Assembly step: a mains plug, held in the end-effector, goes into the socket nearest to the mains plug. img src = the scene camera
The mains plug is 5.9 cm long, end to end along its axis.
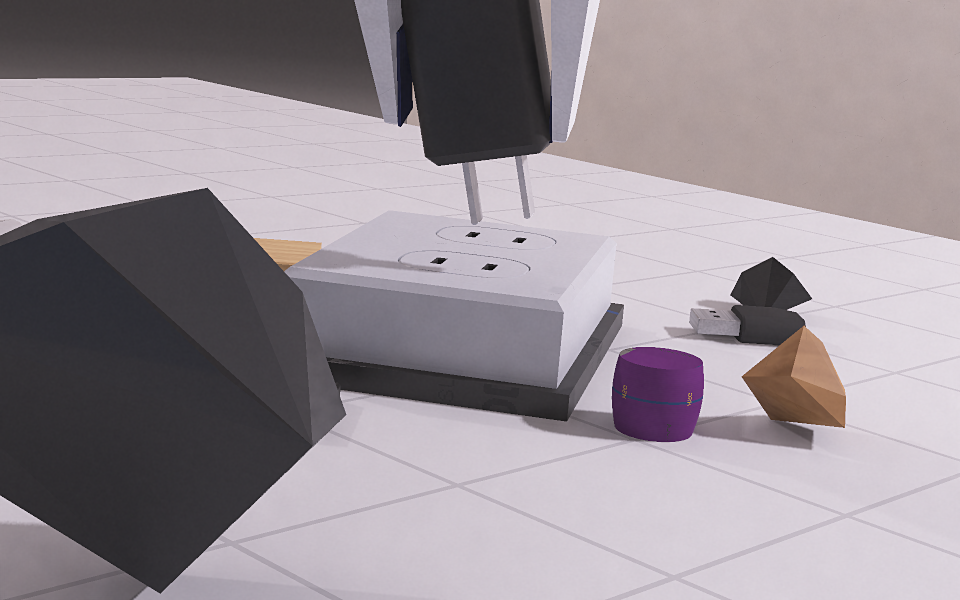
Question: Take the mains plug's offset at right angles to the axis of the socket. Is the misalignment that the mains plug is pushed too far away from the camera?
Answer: No
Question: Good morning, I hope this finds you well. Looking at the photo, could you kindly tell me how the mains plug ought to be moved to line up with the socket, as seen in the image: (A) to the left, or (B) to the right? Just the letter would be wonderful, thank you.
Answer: A
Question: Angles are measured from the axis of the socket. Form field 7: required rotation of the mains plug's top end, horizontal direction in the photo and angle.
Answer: Right, 13.4°
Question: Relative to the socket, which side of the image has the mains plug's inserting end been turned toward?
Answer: Right
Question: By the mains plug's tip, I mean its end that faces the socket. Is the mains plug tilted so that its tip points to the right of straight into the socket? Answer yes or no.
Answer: yes
